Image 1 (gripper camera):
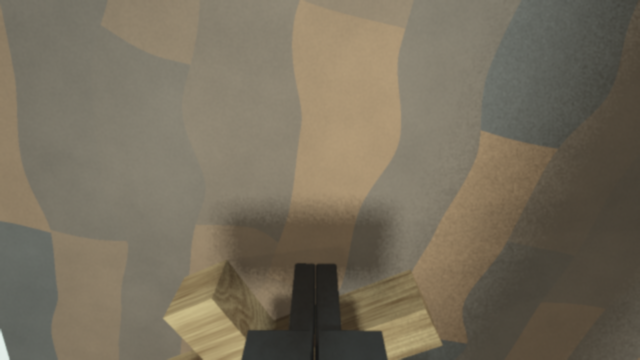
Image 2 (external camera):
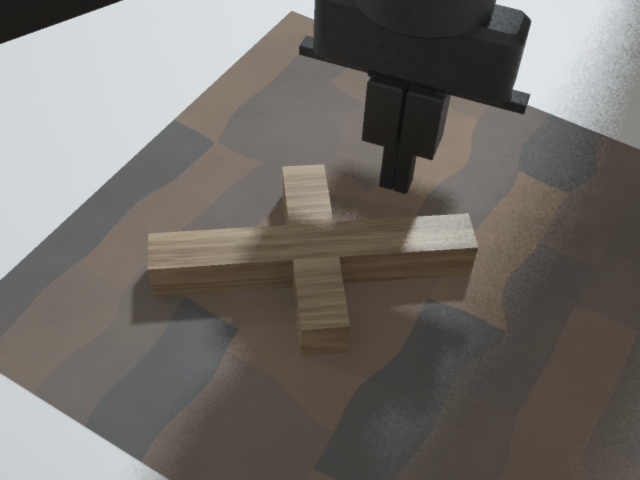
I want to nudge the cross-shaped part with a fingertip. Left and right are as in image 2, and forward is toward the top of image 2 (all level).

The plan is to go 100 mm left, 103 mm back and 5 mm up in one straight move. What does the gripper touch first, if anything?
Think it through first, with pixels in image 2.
Path of the gripper's tip: [395, 184] to [196, 333]
Height above the table: 16 mm to 21 mm
After 34 mm, a finger hits the cross-shaped part at [362, 225].
Answer: The cross-shaped part
